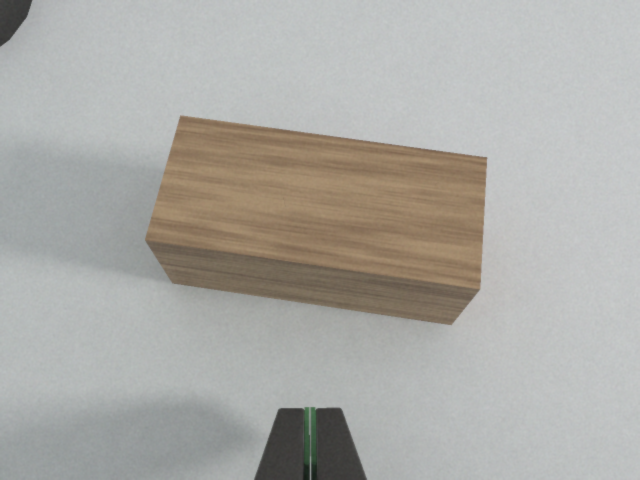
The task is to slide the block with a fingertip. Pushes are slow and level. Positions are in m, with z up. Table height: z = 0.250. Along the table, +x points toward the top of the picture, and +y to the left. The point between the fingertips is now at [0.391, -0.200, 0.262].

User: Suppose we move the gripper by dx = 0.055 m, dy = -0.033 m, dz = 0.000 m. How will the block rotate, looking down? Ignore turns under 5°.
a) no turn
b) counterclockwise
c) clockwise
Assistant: b

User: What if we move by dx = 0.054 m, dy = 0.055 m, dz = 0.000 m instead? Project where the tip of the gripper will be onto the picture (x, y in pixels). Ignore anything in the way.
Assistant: [97, 211]
